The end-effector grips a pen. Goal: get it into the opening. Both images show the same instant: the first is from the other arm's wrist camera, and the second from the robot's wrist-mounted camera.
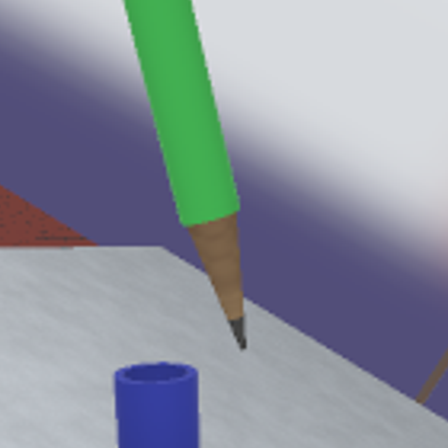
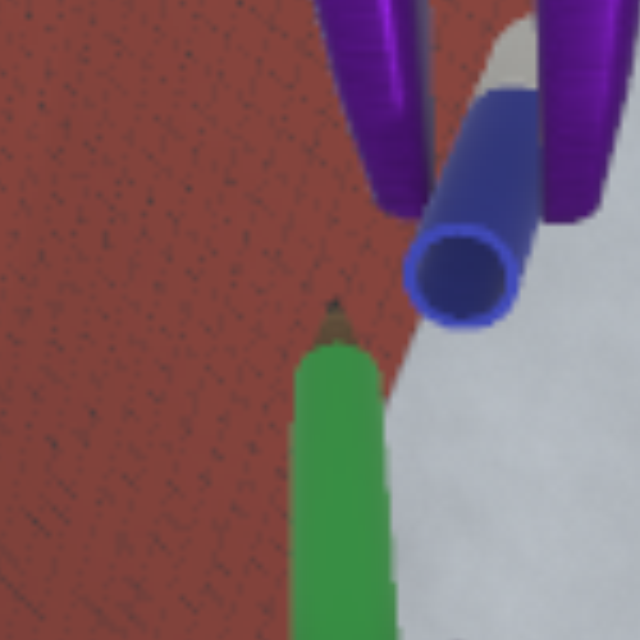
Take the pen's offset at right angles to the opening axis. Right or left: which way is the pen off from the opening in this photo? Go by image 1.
It's off to the right.

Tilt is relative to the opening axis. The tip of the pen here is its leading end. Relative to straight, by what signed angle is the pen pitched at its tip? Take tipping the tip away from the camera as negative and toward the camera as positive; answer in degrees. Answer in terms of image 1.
-3°

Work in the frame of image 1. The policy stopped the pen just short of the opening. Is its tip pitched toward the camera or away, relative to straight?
Its tip is pitched away from the camera.

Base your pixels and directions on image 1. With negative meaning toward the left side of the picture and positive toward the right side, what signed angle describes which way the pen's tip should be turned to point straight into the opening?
-12°

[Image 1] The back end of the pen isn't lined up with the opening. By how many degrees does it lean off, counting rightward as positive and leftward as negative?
-12°

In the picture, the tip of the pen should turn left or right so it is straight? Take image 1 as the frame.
left

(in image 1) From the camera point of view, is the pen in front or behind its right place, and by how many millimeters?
Behind, 3.0 mm

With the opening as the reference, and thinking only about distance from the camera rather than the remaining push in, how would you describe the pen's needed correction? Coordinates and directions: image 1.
Closer to the camera
